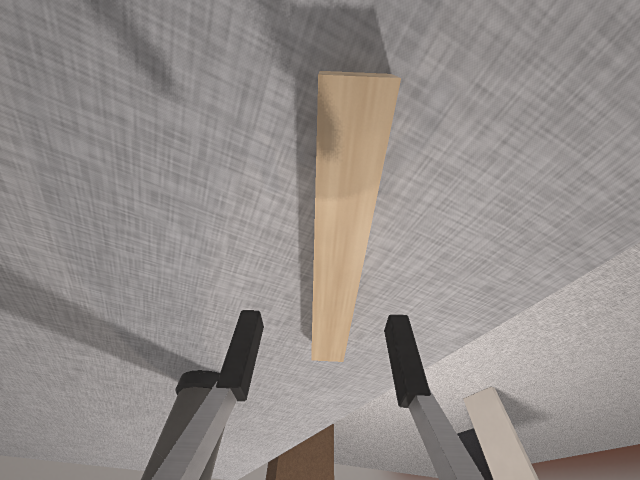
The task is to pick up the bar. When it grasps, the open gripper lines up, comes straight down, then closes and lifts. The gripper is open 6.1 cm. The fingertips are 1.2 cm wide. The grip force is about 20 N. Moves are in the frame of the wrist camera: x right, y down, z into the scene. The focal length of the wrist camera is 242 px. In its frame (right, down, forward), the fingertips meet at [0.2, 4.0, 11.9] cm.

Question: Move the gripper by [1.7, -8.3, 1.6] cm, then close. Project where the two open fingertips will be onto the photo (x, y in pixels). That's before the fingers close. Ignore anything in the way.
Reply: [300, 162] and [408, 163]

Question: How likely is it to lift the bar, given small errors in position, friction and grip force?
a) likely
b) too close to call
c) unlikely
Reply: a

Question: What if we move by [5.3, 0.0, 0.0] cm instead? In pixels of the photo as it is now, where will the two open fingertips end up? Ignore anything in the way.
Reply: [369, 318] and [494, 322]

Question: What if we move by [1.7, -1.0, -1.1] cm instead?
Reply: [295, 305] and [431, 309]

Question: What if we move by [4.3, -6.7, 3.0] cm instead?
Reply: [342, 195] and [442, 197]

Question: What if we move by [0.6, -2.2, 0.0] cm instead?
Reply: [275, 274] and [398, 277]

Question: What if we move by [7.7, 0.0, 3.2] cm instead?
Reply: [396, 302] and [494, 305]

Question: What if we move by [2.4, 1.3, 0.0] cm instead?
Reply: [310, 344] and [434, 348]

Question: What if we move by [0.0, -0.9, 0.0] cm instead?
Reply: [262, 300] and [385, 304]

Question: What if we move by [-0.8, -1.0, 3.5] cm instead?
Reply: [262, 284] and [357, 287]
